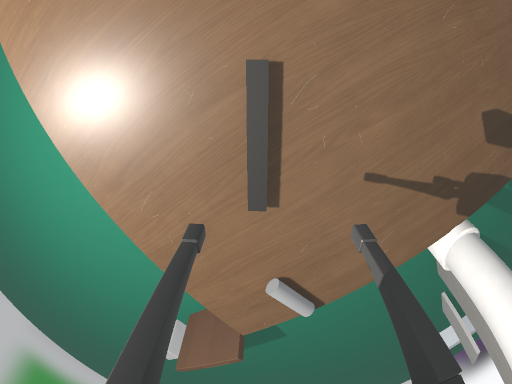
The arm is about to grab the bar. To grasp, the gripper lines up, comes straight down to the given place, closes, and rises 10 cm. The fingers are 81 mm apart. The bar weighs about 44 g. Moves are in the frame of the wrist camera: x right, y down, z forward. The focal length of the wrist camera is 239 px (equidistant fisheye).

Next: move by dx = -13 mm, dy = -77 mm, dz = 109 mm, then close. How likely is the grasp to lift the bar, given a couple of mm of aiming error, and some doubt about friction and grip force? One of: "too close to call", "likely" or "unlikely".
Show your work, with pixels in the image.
Open fingertips: [215, 137] and [295, 137]
Their height above the table: 8 mm
Way in: clear.
The fingers overlap it by 7 mm from their tips.
Width at the pads: 20 mm
Once gripped, the pads press on it head-on.
Weight: about 44 g
Center of mass: [257, 138], 2 mm horizontally from the middle of where it's gripped
The pads can hold that.
Answer: likely

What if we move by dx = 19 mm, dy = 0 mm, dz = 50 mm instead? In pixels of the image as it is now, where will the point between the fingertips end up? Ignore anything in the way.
[297, 220]

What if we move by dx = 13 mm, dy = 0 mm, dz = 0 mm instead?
[303, 231]

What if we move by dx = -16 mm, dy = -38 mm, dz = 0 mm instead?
[249, 160]

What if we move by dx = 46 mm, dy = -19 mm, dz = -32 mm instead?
[389, 196]

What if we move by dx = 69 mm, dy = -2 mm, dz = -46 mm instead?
[445, 236]

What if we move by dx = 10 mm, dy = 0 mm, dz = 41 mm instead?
[288, 221]

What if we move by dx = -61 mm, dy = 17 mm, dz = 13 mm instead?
[178, 253]
